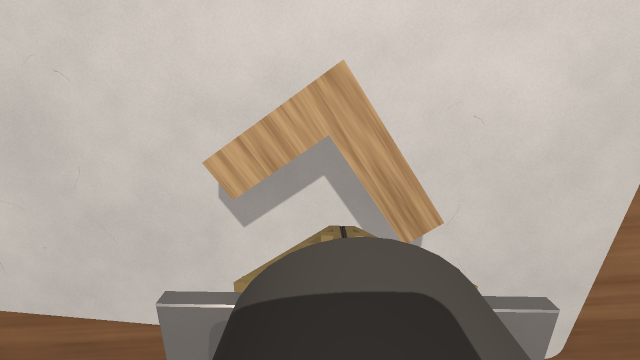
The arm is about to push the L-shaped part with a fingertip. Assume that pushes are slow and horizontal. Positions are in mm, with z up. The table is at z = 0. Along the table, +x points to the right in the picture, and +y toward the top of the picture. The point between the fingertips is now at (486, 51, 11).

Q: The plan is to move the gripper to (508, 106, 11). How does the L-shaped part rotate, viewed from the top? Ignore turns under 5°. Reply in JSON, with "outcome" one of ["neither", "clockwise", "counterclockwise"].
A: {"outcome": "counterclockwise"}
